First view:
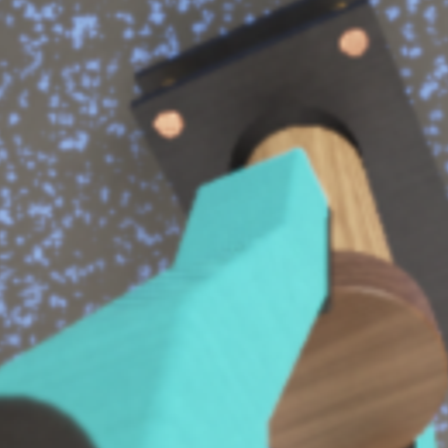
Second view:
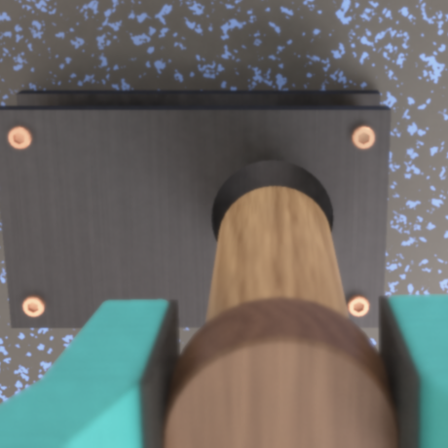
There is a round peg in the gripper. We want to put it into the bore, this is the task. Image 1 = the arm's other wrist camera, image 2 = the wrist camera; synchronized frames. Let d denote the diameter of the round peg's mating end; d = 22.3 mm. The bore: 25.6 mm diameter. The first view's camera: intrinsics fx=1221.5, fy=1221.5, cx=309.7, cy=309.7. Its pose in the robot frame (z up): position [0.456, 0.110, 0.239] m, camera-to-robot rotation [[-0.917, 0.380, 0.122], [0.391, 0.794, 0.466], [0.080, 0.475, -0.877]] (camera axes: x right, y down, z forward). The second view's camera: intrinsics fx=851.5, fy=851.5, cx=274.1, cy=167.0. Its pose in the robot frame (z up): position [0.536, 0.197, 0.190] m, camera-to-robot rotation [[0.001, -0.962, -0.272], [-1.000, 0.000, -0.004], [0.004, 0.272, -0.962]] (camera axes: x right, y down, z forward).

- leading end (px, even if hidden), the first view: (303, 180)
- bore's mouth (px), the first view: (296, 169)
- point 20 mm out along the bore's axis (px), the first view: (304, 211)
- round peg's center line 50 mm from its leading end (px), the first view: (327, 305)
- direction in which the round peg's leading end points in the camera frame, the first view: [-0.08, -0.47, 0.88]
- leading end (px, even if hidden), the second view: (274, 236)
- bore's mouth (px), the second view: (272, 219)
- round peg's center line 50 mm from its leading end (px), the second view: (278, 357)
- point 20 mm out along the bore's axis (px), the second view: (272, 254)
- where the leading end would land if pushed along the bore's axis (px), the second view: (274, 223)
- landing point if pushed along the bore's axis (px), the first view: (300, 165)

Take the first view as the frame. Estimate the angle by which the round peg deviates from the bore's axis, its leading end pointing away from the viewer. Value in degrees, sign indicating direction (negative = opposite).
0

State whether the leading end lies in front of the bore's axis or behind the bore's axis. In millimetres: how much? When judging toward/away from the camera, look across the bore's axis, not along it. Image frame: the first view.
in front, 1 mm

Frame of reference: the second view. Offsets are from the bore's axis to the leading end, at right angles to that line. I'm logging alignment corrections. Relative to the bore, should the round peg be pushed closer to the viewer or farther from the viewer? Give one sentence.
It should be pushed closer to the viewer.

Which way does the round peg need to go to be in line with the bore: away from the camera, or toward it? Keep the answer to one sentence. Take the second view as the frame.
It needs to go toward the camera.
